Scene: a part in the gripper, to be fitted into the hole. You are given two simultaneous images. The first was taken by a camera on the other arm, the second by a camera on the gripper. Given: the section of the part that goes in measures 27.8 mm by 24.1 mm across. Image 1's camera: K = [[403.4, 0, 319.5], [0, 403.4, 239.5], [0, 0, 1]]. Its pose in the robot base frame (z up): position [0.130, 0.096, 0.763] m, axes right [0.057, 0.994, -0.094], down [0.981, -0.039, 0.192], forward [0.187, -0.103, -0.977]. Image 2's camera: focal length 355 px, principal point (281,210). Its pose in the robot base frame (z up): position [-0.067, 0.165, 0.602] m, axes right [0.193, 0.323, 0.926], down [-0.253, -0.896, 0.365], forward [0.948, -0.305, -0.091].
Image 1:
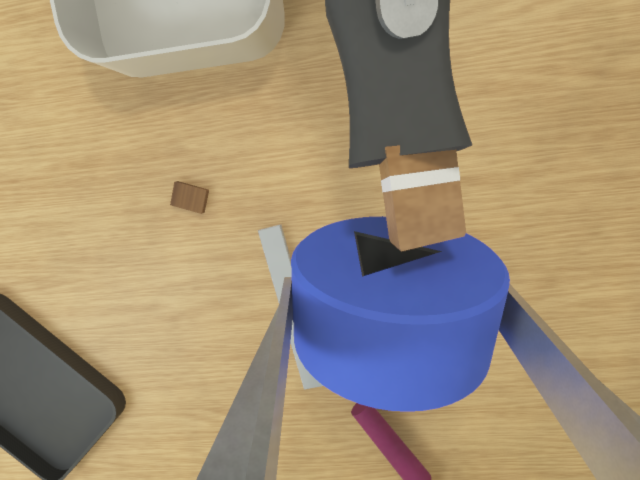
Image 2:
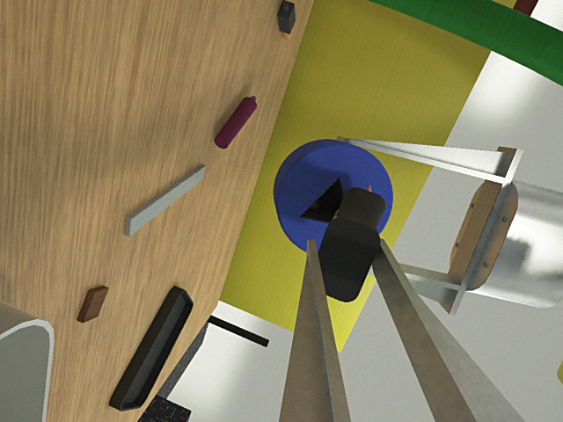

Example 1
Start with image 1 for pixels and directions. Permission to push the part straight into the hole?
No. Tilt the part's back end 13 degrees right and 18 degrees towards the camera, pivoting on its leading end. Shift the part 11.1 mm left and 14.2 mm away from the camera. Then guide it straight in.
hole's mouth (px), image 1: (385,251)
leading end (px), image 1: (418,243)
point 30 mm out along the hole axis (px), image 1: (391,175)
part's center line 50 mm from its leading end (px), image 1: (398,91)
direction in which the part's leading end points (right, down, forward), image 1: [0.15, 0.98, 0.09]
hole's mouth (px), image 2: (330,207)
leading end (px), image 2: (361,206)
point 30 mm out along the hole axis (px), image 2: (340,220)
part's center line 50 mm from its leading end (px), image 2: (351,236)
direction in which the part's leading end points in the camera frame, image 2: [0.31, -0.31, 0.90]
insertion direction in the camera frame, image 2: [-0.07, -0.27, 0.96]
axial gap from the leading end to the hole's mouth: 11.6 mm
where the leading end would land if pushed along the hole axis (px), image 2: (356,202)
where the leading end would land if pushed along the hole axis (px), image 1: (414,272)
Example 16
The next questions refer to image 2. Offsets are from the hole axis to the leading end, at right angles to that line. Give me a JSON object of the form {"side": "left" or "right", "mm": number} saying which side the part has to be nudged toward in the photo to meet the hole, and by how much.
{"side": "left", "mm": 17.7}
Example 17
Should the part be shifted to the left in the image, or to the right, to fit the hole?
It should be shifted to the left.
